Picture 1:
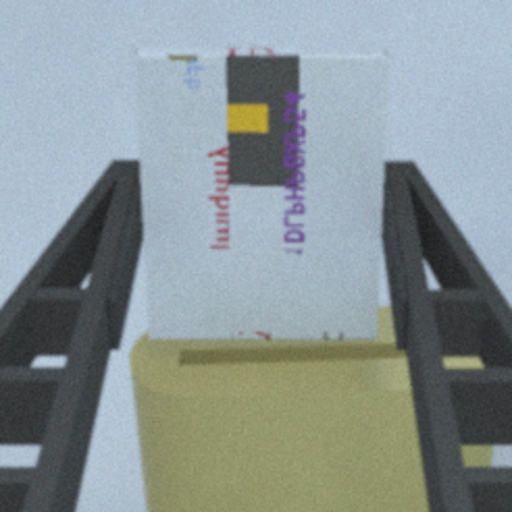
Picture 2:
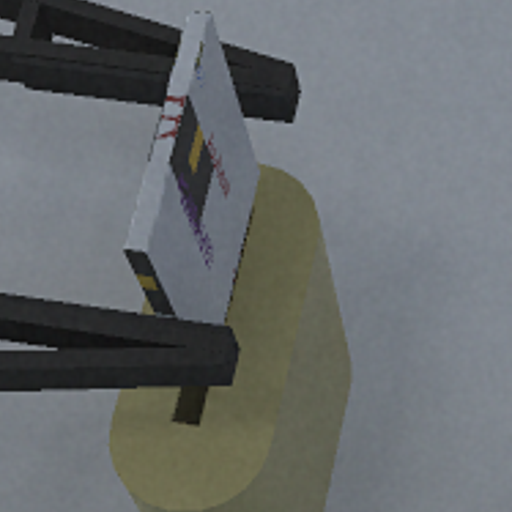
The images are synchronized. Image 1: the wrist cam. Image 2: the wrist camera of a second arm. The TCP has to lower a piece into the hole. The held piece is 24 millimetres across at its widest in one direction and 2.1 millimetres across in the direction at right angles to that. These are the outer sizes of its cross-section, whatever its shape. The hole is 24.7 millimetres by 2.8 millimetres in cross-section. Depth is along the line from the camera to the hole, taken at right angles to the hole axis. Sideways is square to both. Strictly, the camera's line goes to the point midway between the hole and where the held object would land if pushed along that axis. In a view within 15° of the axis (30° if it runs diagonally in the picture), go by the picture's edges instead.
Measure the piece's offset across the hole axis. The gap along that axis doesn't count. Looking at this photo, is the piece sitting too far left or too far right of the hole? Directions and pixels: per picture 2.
It's sitting too far right.
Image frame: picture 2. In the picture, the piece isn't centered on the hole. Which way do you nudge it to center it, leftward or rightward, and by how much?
Leftward, 2.4 mm
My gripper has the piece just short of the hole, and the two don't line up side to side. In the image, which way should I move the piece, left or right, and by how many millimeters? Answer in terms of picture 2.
Left, 2.4 mm
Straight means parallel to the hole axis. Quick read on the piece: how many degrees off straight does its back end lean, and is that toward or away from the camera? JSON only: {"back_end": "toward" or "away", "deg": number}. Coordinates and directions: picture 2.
{"back_end": "toward", "deg": 2}
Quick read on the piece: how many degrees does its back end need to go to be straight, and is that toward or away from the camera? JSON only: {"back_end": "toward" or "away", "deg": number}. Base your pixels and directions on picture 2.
{"back_end": "away", "deg": 2}
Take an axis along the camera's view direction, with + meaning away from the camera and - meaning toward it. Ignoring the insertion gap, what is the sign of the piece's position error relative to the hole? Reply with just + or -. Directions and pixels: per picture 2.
+
